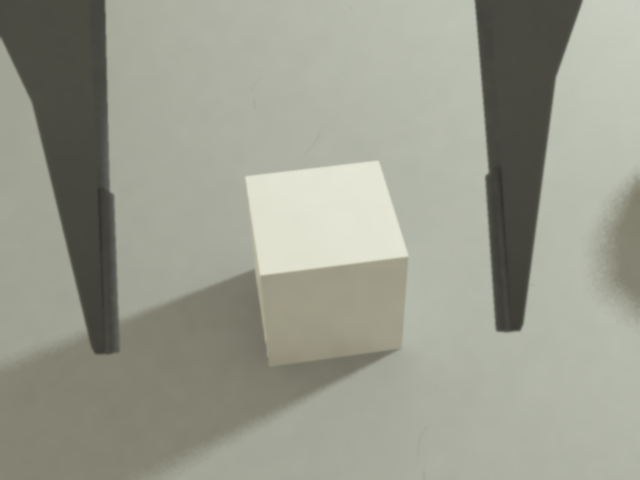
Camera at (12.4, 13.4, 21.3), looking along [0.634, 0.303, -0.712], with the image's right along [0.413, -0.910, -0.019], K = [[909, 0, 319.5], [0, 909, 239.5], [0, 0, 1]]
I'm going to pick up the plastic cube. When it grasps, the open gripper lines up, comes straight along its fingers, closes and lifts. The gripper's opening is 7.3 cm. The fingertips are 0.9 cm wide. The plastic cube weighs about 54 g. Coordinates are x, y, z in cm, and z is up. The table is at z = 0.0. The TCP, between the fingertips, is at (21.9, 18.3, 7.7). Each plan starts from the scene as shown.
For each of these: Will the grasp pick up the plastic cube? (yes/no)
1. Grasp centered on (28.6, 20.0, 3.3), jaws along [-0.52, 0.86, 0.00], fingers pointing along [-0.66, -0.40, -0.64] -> yes
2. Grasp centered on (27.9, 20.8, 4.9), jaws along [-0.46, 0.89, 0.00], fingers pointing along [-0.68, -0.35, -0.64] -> no
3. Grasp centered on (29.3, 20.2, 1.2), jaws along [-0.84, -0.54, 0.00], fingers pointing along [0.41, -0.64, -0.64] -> yes
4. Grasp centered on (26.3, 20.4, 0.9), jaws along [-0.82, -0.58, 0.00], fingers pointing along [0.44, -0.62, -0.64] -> no
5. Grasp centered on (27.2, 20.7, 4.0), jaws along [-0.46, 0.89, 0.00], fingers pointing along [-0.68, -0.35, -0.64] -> yes
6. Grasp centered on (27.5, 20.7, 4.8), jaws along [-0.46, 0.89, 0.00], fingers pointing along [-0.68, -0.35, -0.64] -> no
